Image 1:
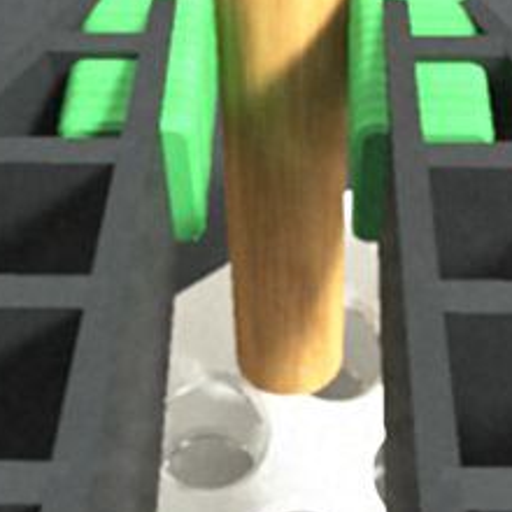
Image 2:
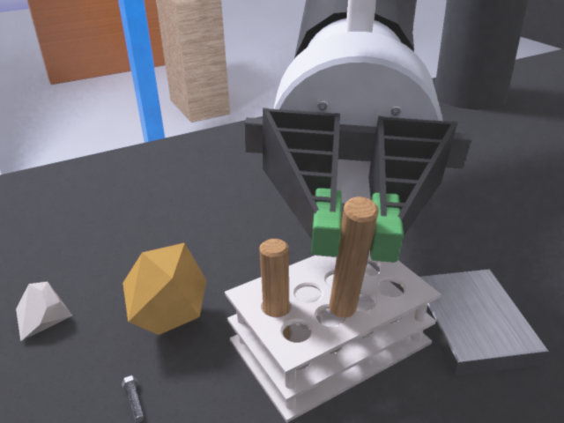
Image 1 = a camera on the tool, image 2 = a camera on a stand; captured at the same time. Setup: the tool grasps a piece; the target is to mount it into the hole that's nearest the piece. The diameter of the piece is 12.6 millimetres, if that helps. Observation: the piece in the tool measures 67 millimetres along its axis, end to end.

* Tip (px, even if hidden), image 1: (289, 358)
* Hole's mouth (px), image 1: (333, 347)
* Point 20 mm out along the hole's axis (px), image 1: (347, 270)
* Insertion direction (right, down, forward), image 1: [-0.05, 0.64, 0.77]
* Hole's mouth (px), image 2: (330, 314)
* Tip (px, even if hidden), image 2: (342, 307)
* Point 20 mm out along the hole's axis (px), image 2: (331, 281)
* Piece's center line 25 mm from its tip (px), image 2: (348, 275)
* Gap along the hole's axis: 2.6 mm
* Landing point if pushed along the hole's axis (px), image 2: (342, 311)
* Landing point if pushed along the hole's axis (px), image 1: (288, 367)
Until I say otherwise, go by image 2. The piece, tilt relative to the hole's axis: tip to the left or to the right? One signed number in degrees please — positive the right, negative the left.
-4
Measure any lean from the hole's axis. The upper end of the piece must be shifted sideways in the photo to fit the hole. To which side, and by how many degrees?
Left, 4°
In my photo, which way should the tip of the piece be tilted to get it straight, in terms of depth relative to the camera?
Toward the camera
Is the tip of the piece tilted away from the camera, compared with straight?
Yes
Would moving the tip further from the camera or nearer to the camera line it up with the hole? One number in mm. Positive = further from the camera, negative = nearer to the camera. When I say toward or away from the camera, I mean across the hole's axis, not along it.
-2.8
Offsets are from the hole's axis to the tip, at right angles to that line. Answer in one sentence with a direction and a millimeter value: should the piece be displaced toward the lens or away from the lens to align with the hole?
It should be displaced 2.8 mm toward the lens.
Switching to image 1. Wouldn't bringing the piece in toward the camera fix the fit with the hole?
No
